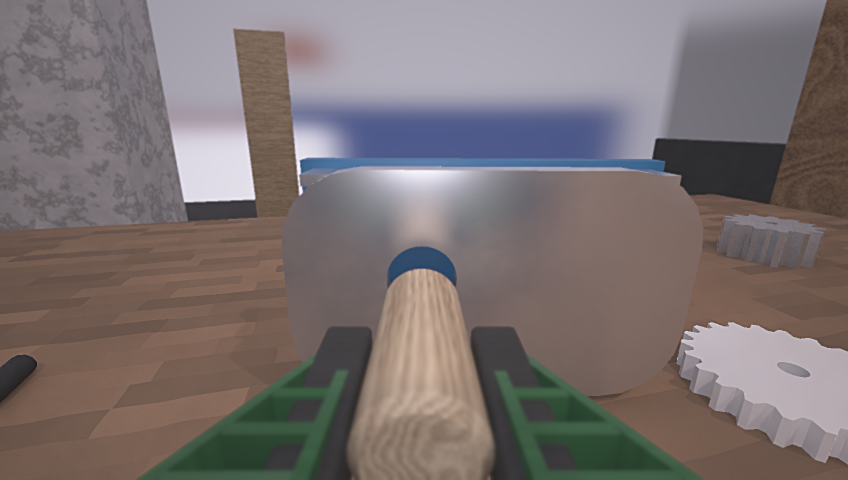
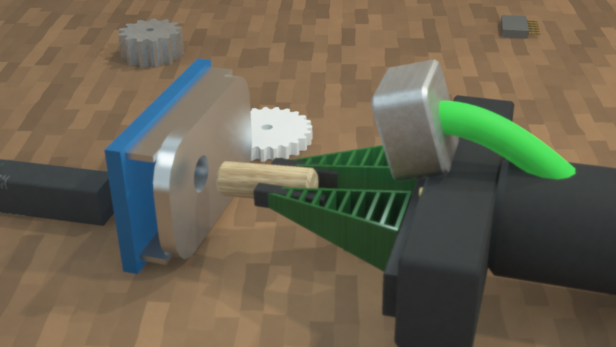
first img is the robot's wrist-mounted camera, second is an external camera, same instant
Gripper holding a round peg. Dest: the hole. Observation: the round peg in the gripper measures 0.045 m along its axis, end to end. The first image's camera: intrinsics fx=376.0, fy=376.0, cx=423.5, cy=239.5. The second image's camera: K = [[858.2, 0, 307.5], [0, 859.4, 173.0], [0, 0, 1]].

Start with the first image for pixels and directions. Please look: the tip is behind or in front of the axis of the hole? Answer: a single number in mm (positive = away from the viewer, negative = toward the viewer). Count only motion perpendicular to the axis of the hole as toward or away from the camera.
1
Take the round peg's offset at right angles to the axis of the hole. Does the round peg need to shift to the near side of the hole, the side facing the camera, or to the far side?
near
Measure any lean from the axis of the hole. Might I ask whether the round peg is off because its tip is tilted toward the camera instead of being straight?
No
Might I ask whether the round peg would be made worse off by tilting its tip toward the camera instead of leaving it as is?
No
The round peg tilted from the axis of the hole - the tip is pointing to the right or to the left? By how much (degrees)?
0°
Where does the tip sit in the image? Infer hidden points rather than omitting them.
(421, 301)
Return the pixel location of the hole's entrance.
(421, 279)
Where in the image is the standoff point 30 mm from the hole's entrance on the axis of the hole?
(421, 348)
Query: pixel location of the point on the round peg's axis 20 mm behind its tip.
(421, 347)
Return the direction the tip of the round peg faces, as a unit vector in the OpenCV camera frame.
[0.00, -0.23, 0.97]
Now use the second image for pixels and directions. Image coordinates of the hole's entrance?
(201, 173)
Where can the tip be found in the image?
(221, 178)
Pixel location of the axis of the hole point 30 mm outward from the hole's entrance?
(261, 182)
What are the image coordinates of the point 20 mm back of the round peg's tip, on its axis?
(262, 181)
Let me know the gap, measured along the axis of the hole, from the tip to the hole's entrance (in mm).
10
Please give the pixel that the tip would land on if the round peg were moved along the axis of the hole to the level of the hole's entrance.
(201, 175)
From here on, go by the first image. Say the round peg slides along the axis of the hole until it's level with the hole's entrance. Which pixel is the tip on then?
(421, 283)
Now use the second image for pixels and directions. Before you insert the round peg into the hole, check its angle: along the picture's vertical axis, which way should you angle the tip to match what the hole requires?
Up
